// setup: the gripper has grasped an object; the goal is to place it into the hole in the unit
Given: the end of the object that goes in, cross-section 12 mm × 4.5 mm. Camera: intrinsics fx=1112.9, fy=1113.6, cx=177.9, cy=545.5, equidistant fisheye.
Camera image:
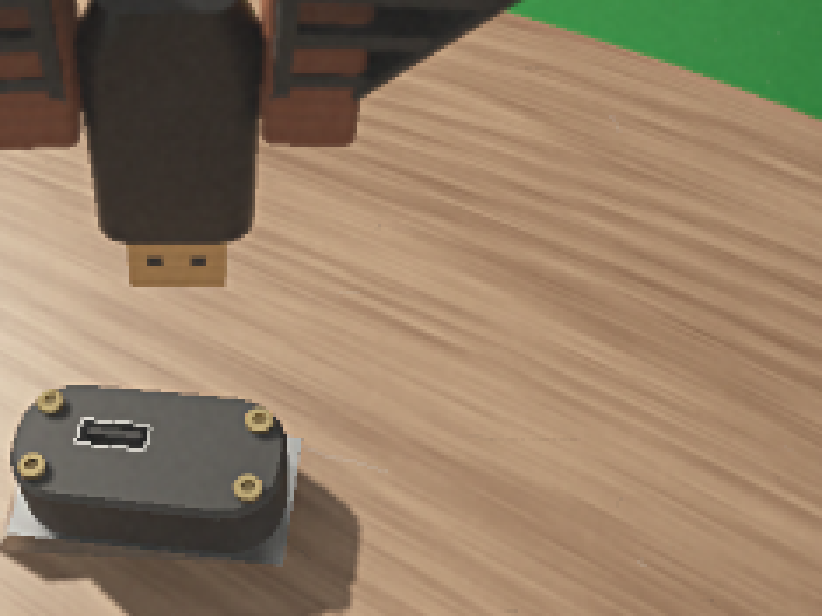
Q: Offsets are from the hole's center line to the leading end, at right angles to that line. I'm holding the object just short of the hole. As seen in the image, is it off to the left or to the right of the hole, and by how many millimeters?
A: To the right, 14.4 mm
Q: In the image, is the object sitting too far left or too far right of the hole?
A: Right
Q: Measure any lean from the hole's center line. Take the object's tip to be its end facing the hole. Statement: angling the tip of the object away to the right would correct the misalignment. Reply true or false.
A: true
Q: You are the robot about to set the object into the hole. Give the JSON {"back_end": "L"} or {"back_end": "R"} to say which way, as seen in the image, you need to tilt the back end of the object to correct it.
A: {"back_end": "L"}
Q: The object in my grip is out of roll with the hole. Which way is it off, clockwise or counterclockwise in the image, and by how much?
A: Counterclockwise, by 9.5°.
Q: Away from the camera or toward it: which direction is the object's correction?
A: Away from the camera.
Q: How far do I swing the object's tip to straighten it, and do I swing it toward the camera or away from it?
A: 5.7°, toward the camera
